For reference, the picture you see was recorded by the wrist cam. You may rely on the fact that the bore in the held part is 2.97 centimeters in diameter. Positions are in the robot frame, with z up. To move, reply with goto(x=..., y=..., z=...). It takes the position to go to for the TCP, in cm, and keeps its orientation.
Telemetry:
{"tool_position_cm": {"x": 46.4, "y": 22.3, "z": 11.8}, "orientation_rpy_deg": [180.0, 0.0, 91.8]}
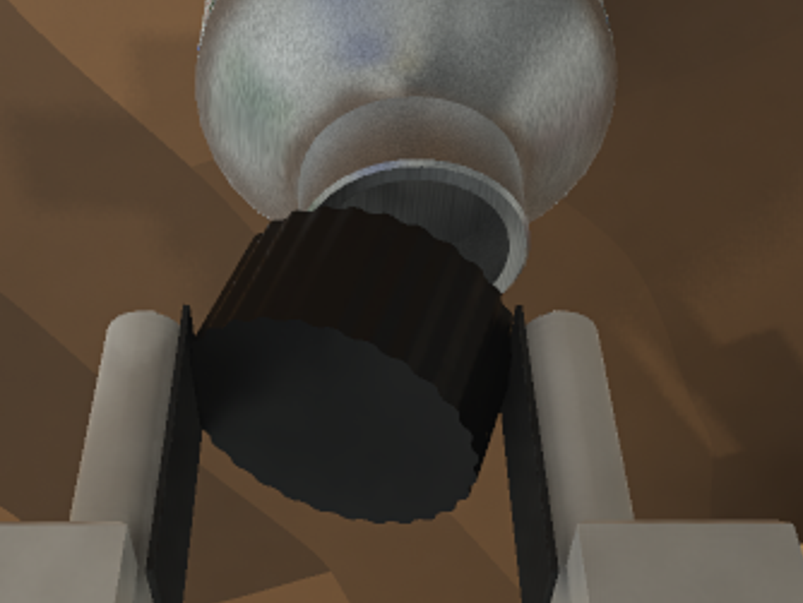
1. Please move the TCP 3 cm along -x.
goto(x=43.4, y=22.3, z=11.8)
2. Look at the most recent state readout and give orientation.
[180.0, 0.0, 91.8]
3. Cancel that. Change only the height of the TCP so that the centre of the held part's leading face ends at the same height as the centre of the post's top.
goto(x=46.4, y=22.3, z=11.1)
